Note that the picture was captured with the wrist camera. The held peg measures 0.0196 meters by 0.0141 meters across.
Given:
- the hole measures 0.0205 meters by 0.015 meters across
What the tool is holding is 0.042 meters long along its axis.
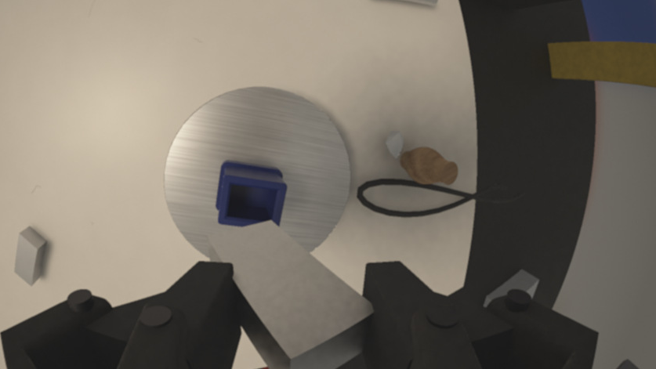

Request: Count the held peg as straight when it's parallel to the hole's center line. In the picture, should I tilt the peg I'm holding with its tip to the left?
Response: No

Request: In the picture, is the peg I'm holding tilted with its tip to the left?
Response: Yes

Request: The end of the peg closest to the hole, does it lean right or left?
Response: It leans left.

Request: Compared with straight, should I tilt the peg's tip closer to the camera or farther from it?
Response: Farther from the camera.

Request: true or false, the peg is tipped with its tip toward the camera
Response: true

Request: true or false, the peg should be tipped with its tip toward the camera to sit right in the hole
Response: false

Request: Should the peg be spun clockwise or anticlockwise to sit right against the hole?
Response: clockwise

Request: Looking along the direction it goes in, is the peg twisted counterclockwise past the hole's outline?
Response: Yes.

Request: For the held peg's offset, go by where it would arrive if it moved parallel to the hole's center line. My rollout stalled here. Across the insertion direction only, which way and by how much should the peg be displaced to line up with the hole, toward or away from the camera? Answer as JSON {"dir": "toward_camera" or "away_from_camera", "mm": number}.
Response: {"dir": "away_from_camera", "mm": 1.5}

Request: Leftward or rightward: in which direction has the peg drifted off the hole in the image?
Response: Leftward

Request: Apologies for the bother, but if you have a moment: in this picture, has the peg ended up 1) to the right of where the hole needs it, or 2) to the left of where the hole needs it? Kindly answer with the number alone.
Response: 2
